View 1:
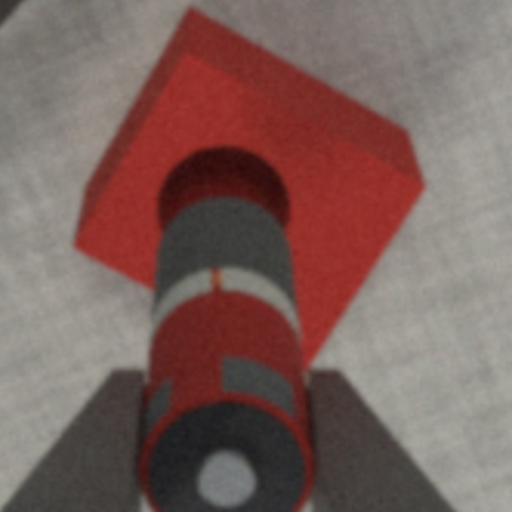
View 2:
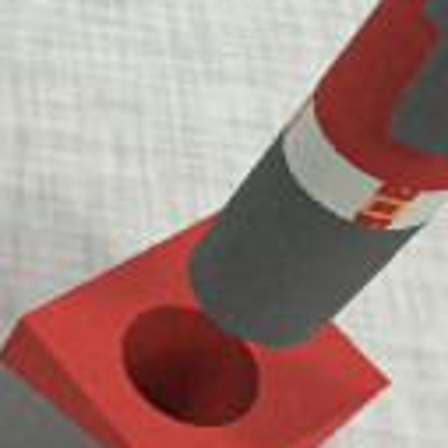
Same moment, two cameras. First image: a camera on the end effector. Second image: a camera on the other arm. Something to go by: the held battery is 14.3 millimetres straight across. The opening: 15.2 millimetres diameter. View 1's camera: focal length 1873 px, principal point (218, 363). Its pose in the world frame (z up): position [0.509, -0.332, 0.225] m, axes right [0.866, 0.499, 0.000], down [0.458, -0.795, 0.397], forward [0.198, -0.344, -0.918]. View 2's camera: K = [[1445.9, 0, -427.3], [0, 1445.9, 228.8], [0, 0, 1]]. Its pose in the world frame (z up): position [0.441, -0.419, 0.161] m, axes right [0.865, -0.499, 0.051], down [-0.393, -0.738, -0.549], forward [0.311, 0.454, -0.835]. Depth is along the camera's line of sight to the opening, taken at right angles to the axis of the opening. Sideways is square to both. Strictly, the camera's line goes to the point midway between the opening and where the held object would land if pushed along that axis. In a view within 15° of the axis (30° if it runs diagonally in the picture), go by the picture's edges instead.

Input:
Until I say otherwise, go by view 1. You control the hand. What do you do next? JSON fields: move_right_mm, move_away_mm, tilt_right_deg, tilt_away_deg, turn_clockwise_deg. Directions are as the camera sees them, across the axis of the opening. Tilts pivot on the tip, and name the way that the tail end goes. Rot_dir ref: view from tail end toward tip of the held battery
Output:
{"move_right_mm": 0.0, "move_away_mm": 0.0, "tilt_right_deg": 0, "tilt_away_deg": 0, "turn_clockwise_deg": 0}
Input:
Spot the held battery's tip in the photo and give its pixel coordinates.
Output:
(223, 260)
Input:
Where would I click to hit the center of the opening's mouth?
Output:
(223, 210)
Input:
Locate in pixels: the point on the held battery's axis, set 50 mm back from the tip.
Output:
(226, 474)
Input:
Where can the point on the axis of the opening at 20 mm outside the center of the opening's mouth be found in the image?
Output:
(223, 272)
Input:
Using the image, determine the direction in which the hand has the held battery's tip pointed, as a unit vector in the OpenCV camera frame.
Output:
[0.00, -0.40, 0.92]
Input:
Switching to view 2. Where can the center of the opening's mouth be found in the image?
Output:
(190, 364)
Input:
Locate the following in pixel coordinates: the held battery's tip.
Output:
(256, 286)
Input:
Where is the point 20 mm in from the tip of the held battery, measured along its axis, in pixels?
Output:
(356, 171)
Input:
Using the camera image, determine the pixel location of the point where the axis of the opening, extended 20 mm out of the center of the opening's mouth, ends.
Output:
(272, 269)
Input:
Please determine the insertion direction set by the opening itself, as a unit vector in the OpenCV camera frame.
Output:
[-0.05, 0.55, 0.83]
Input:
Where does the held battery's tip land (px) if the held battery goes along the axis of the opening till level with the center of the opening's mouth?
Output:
(189, 364)
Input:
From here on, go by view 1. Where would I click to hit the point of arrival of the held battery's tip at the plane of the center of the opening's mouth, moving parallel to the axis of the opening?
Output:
(223, 209)
